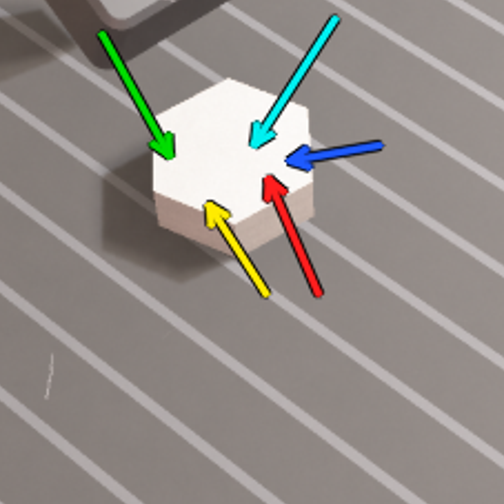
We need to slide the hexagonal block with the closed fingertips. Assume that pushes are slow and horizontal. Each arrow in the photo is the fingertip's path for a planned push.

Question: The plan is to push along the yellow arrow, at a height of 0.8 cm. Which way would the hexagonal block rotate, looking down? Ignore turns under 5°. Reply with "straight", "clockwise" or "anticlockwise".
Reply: clockwise
